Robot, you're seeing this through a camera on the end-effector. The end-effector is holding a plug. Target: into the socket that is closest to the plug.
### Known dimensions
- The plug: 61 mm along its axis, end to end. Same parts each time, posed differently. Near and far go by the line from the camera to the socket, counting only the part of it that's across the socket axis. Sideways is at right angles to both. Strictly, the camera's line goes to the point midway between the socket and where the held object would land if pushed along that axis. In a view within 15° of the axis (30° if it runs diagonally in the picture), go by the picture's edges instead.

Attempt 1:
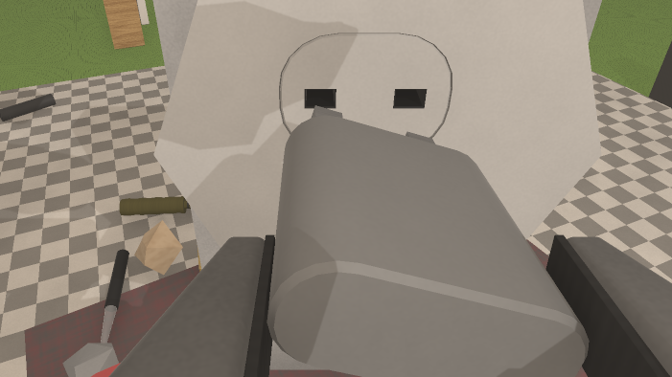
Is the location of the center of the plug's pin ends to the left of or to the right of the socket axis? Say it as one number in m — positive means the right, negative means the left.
0.0003

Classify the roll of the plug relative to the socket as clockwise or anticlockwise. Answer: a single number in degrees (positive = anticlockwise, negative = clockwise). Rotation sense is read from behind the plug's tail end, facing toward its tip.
-17

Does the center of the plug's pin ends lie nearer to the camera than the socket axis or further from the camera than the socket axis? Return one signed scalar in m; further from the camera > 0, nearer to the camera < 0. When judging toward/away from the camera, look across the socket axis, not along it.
0.0022

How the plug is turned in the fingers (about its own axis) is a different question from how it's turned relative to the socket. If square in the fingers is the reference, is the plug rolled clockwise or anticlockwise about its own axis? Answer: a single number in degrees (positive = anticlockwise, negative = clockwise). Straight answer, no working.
-17

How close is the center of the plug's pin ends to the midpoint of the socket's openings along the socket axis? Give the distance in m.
0.0107 m

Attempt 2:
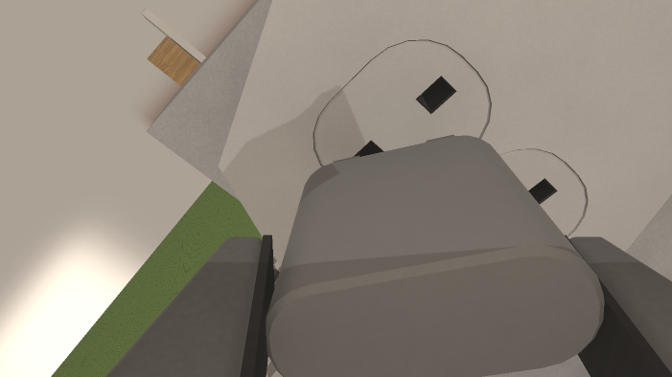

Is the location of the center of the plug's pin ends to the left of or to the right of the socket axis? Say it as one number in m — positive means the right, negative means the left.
-0.0036

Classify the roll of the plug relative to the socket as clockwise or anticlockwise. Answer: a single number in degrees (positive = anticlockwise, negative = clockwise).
-32

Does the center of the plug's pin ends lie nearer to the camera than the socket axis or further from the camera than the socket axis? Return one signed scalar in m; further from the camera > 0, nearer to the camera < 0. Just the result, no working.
0.0045

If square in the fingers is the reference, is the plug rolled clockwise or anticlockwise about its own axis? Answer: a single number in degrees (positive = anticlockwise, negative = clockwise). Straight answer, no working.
15

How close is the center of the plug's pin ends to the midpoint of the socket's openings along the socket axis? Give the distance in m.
0.0038 m

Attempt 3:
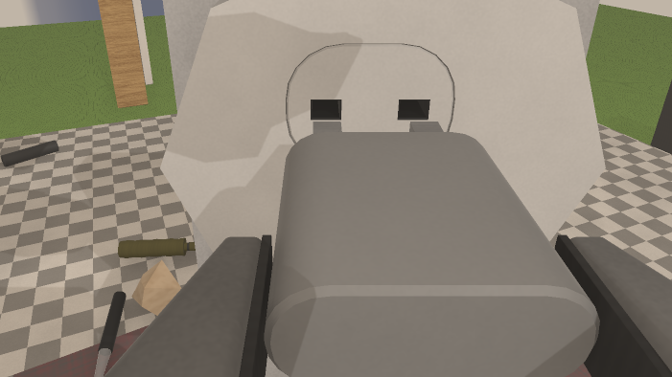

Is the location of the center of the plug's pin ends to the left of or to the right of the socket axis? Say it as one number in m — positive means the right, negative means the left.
0.0000

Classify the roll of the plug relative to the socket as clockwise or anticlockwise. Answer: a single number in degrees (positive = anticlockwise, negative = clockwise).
0

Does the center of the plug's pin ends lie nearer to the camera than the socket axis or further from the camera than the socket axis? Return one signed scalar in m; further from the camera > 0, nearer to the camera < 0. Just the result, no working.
0.0000

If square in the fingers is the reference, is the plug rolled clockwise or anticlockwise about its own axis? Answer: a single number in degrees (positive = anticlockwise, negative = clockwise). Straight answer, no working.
0

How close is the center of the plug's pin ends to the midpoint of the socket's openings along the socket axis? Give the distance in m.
0.0116 m

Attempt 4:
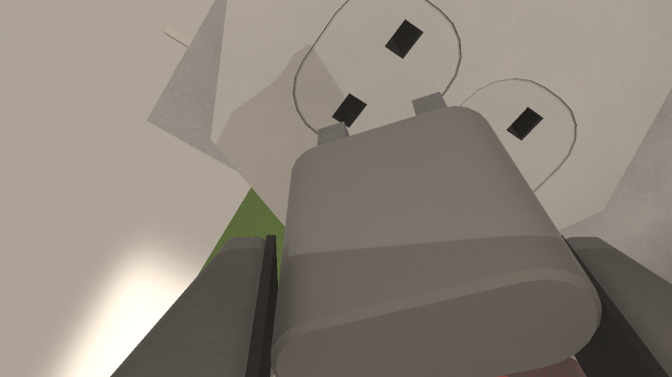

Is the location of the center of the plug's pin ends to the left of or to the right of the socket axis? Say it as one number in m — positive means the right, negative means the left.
-0.0019

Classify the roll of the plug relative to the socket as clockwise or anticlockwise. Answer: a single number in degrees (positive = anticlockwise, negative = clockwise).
-36

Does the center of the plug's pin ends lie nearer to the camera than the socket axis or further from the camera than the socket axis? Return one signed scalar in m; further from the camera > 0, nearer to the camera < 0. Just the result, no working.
0.0055

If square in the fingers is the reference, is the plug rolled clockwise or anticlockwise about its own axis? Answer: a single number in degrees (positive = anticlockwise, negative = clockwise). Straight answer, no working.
20

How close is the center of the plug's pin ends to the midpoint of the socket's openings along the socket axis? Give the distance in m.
0.0117 m

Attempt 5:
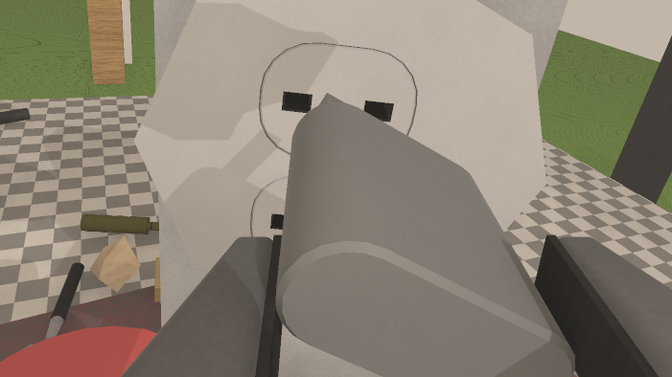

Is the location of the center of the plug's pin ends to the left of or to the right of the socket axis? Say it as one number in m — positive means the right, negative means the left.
0.0081

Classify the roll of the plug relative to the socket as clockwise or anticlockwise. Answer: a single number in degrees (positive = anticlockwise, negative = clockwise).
-24

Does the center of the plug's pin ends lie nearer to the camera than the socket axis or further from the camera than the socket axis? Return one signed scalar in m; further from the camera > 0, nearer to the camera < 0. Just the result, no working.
-0.0011

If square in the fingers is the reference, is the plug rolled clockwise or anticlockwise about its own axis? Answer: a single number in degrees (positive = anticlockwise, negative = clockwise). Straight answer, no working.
-31

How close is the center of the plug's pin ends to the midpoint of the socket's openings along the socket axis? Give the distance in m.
0.0201 m

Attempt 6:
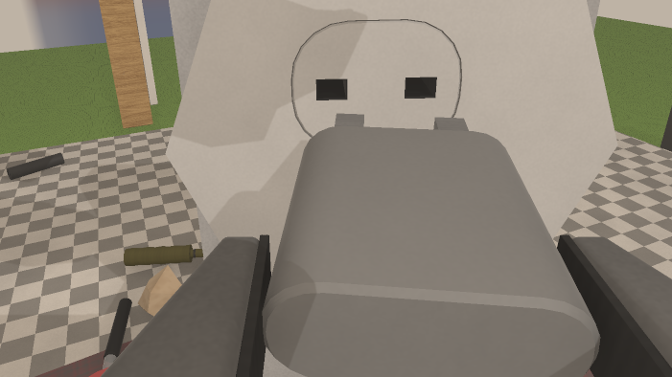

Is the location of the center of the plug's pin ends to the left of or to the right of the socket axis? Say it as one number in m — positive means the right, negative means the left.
0.0019

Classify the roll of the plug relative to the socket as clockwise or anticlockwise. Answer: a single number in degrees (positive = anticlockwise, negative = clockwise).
-1

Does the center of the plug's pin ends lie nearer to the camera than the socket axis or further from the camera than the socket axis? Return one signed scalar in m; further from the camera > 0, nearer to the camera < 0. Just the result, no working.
0.0053

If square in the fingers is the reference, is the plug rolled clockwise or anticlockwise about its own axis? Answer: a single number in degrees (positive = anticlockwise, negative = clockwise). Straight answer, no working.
0

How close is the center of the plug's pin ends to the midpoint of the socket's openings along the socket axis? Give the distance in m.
0.0128 m
